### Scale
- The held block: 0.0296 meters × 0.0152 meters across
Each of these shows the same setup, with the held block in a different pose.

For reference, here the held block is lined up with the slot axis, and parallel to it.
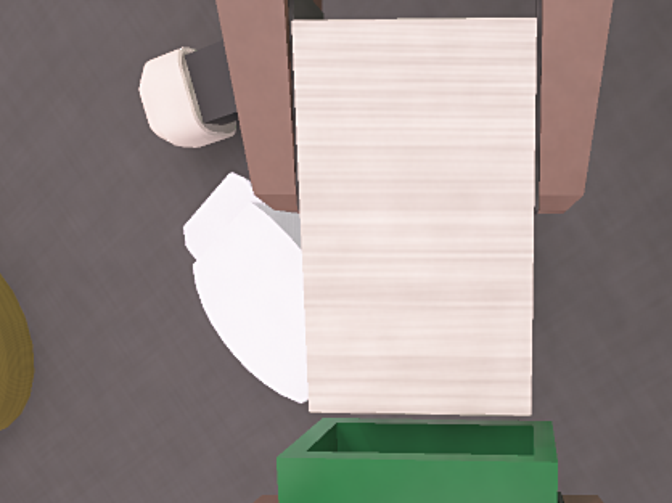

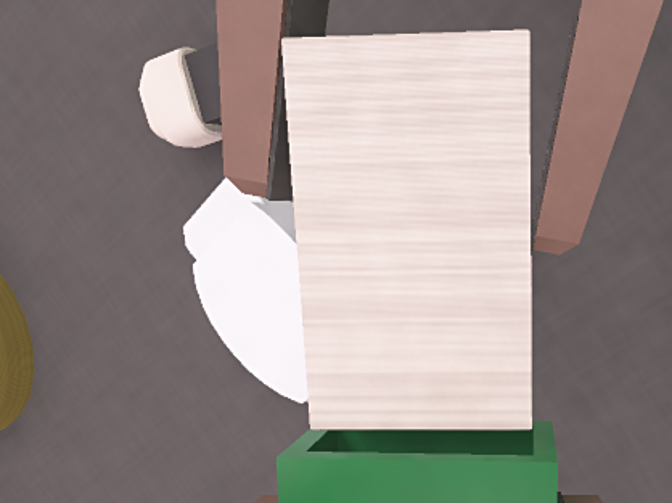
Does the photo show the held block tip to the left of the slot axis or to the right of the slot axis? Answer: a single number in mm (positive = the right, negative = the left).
0.1

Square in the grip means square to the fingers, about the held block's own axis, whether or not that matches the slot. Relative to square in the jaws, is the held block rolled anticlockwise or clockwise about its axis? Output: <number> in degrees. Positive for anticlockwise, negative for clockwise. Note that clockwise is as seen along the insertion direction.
0

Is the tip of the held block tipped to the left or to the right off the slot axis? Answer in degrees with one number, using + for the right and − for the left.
1

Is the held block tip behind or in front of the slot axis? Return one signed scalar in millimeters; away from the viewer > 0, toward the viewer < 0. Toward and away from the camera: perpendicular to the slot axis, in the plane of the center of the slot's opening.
-0.2

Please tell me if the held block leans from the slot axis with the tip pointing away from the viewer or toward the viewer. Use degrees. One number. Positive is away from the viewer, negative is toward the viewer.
2
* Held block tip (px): [428, 415]

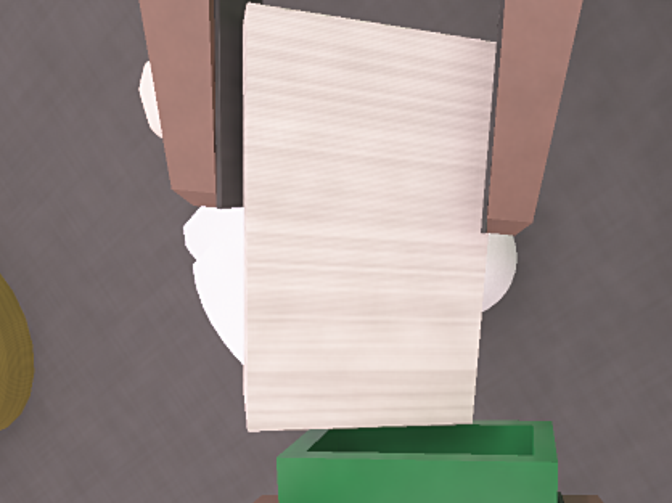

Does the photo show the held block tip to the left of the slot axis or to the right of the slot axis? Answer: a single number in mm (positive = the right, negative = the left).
-10.0

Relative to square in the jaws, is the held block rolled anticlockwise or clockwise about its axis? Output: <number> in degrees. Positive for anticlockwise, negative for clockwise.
23

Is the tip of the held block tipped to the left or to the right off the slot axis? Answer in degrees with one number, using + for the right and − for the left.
-4

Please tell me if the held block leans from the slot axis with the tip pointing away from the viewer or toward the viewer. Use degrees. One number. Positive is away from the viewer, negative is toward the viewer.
5
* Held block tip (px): [356, 409]

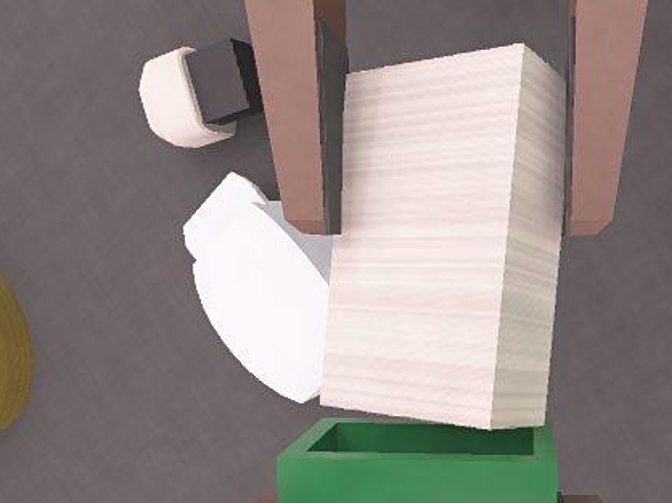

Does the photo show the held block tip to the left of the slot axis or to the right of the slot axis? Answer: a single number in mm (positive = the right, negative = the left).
0.5

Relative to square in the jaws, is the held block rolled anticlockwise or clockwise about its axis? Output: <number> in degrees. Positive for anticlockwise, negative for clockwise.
-29

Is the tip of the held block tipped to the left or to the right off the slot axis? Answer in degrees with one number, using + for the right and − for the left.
-6

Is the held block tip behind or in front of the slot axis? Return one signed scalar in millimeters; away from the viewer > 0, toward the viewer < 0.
2.3

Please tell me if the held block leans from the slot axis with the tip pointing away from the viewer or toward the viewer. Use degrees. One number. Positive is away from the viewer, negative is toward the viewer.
-9
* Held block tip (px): [430, 415]

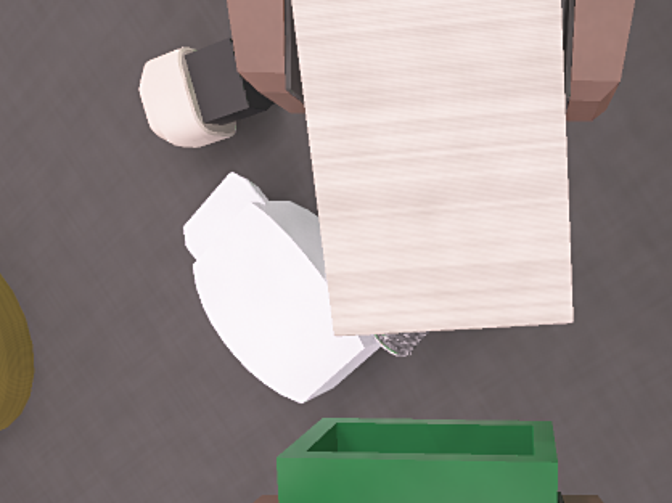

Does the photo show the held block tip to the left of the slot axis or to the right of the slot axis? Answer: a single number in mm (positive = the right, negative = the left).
4.4

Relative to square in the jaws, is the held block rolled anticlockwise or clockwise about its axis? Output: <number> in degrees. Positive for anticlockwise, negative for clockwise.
0

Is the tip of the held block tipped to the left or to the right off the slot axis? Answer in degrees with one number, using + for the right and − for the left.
4

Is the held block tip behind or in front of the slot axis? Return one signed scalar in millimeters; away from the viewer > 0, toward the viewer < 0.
-5.1

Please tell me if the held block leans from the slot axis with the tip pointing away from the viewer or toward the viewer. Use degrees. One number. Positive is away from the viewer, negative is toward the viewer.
4
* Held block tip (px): [457, 318]

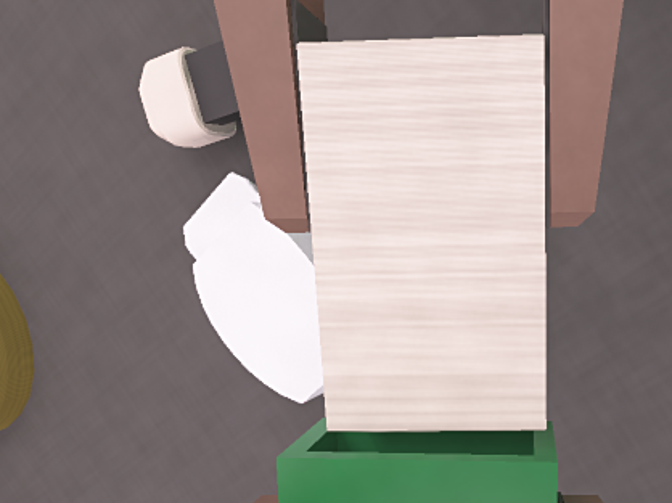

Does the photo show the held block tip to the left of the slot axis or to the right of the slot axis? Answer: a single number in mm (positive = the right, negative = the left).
2.2

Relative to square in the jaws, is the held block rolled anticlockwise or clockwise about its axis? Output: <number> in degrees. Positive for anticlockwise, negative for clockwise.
0

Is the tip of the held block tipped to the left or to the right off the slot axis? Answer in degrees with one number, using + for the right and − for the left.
2

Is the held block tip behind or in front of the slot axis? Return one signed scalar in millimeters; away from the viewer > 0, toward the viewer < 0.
0.8

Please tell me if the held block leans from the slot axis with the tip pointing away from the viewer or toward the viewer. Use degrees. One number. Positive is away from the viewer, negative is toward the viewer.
3
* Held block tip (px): [442, 415]

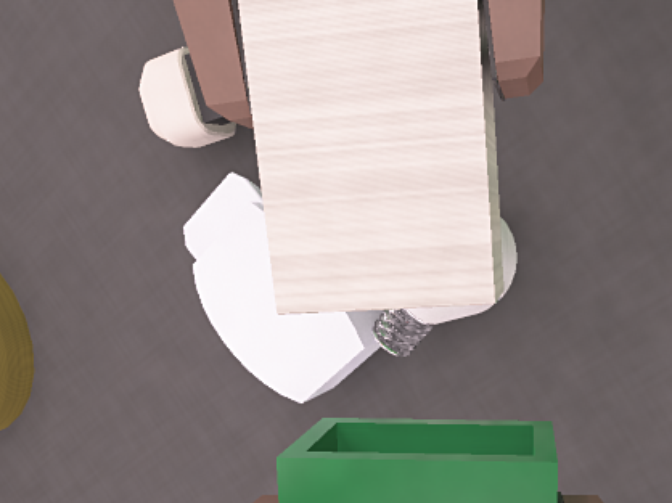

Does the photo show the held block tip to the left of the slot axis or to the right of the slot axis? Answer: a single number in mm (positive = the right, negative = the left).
-4.0

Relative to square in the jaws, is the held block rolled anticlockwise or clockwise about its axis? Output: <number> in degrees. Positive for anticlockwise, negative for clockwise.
0

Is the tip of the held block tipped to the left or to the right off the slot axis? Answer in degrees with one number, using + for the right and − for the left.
4

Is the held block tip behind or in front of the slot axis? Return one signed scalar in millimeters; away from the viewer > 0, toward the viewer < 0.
3.2

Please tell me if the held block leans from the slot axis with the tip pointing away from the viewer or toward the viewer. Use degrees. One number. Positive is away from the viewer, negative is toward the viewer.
1
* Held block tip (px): [396, 303]

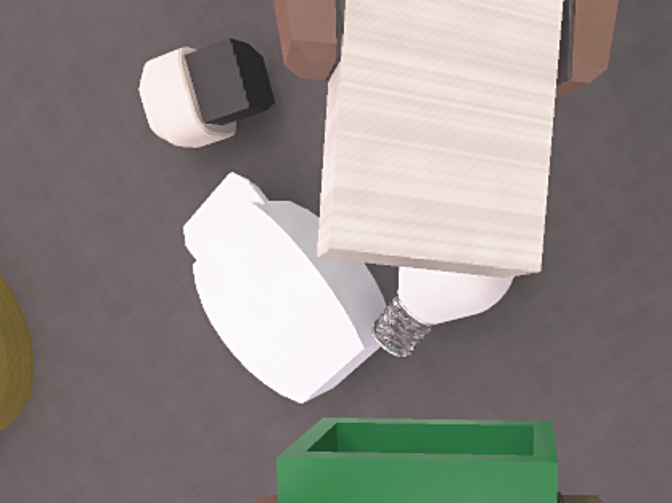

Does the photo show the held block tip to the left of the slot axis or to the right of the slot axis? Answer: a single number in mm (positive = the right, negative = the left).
0.2

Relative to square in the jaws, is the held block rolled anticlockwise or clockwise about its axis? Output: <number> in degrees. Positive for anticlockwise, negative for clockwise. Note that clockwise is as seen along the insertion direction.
0

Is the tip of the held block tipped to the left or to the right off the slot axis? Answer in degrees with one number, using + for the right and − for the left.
-5

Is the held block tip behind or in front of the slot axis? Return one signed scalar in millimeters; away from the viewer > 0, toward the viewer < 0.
5.6

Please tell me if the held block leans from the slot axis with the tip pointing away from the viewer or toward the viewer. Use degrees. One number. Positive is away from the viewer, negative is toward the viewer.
-7
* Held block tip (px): [426, 264]
